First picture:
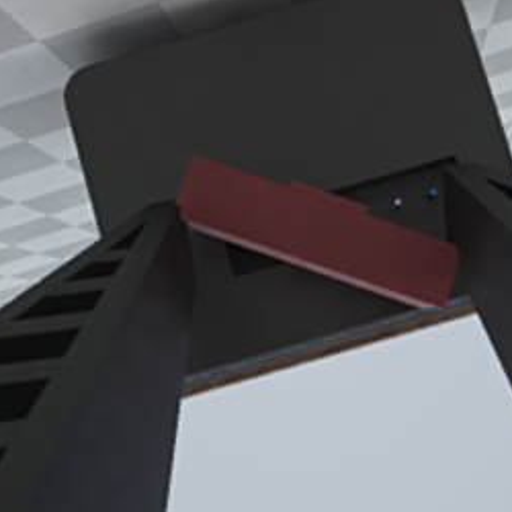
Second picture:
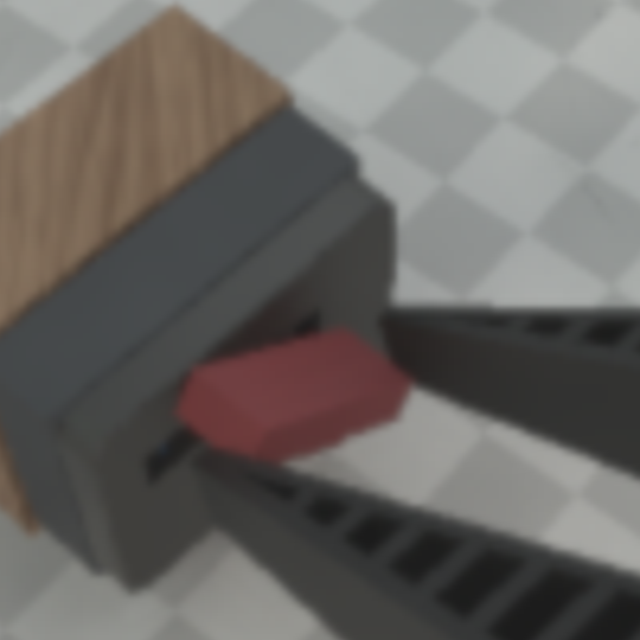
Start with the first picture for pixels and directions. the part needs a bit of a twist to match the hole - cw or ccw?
ccw
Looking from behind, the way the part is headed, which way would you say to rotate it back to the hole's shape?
Counterclockwise.
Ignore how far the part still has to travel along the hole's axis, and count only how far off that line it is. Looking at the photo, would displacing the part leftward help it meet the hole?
No
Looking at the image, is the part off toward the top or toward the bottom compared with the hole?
It's off toward the bottom of the image.
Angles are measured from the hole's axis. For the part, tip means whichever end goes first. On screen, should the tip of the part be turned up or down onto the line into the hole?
down
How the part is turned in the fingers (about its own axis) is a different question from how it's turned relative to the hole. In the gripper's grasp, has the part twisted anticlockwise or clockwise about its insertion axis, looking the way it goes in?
Clockwise
